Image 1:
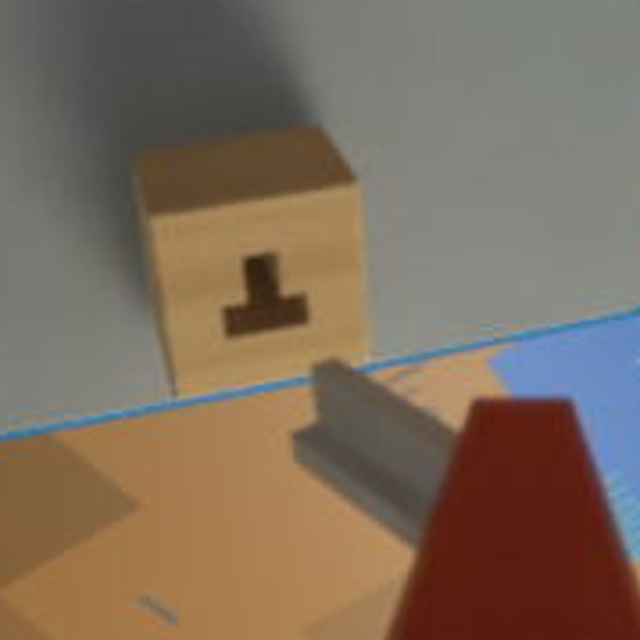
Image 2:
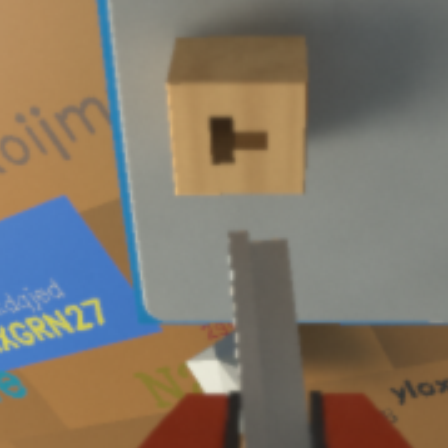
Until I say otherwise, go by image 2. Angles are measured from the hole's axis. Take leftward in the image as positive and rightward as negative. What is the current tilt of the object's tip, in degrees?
6°
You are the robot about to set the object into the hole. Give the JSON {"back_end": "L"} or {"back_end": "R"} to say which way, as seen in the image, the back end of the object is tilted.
{"back_end": "R"}
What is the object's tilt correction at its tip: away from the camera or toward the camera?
The tip needs 19° away from the camera.
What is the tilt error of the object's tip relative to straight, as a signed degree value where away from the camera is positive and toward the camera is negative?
-19°
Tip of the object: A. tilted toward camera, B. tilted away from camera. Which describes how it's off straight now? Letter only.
A
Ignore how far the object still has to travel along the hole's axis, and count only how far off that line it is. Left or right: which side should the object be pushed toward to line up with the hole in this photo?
left
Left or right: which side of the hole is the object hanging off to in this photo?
right
